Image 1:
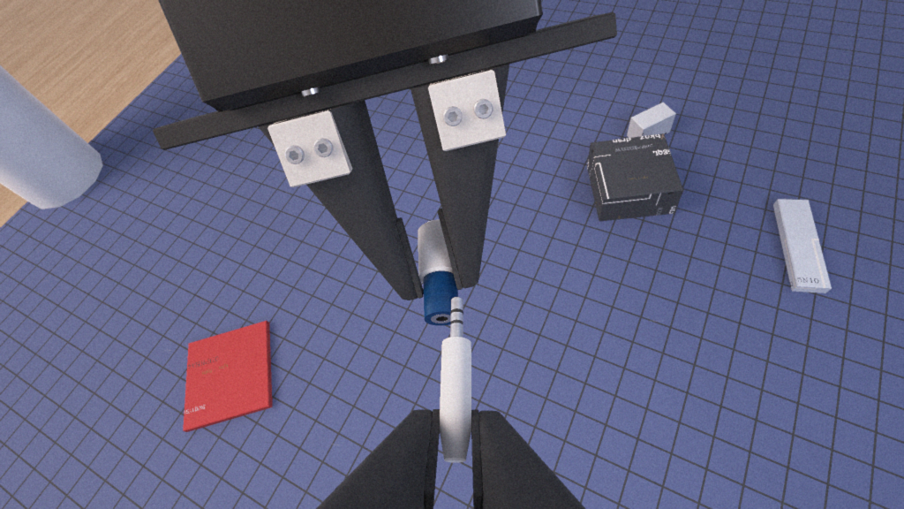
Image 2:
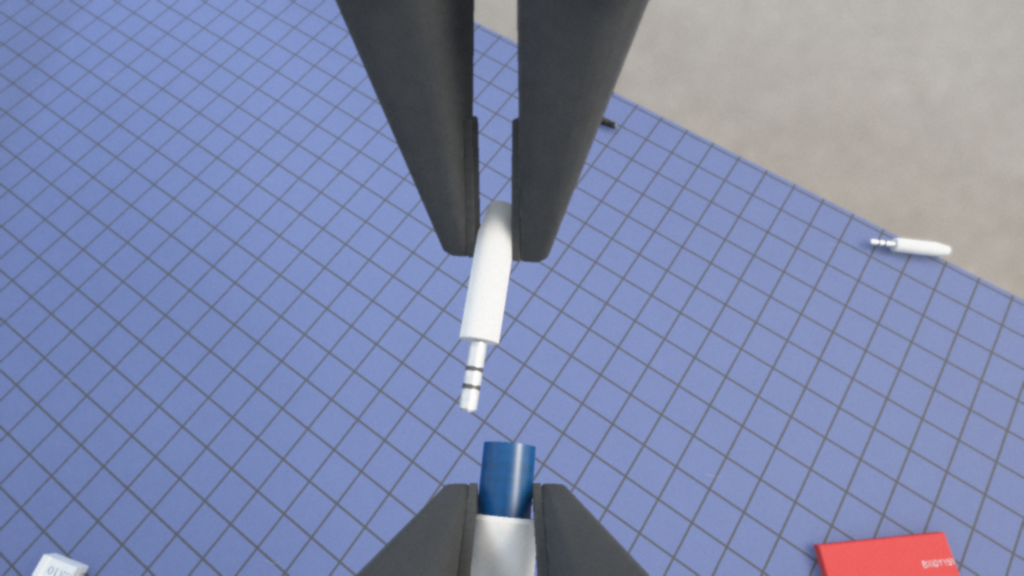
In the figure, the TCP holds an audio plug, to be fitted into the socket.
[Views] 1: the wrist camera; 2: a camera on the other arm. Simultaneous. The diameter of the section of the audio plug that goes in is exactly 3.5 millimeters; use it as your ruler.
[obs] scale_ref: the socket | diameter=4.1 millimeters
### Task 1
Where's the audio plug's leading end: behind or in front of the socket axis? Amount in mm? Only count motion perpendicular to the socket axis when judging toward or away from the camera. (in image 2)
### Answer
in front, 21 mm
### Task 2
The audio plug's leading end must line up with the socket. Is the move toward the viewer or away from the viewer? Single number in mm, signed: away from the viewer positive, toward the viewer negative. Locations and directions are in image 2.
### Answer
21
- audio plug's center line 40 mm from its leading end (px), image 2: (498, 221)
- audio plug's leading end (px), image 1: (457, 298)
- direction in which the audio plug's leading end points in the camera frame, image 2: [-0.15, 0.95, -0.27]
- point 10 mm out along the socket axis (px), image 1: (443, 347)
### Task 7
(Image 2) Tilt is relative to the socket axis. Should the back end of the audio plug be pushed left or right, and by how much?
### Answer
Left, 3°
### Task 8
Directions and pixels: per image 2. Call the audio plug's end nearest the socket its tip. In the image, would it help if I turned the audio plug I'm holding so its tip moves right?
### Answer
Yes
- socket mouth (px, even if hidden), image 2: (509, 444)
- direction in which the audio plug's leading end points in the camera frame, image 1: [0.02, -0.81, 0.59]
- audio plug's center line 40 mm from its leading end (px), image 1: (455, 443)
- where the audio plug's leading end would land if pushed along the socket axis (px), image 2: (464, 430)
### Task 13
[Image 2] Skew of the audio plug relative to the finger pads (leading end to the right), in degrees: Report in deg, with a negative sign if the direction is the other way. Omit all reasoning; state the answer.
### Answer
0
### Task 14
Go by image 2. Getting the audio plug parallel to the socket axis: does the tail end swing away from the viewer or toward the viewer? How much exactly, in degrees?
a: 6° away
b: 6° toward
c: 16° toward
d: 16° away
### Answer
a
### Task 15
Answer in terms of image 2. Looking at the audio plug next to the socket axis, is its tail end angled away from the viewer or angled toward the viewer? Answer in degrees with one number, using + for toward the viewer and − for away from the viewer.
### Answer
6
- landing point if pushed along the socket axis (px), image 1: (456, 287)
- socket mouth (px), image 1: (442, 318)
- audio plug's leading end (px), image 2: (467, 411)
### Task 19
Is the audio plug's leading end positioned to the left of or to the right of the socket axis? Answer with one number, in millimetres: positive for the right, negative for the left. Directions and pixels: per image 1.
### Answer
5
